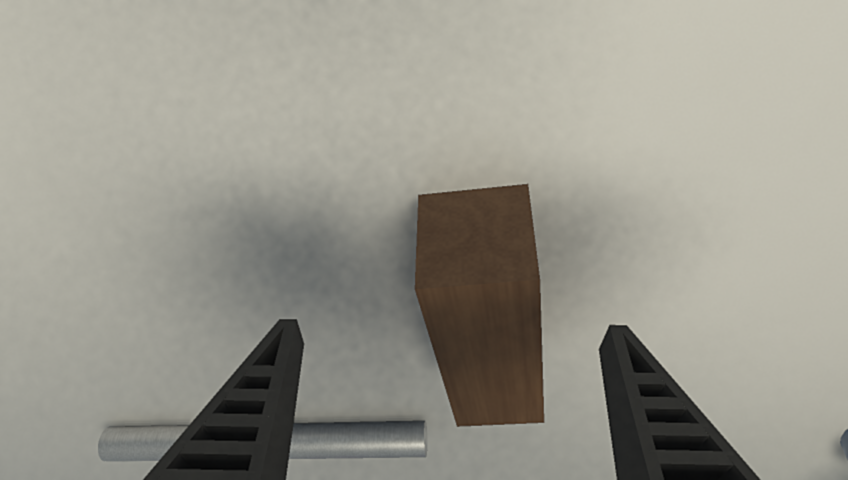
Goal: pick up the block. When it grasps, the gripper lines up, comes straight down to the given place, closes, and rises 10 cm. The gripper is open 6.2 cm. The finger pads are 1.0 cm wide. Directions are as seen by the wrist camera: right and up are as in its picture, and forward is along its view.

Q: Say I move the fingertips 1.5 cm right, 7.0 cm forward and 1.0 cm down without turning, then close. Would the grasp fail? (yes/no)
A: no
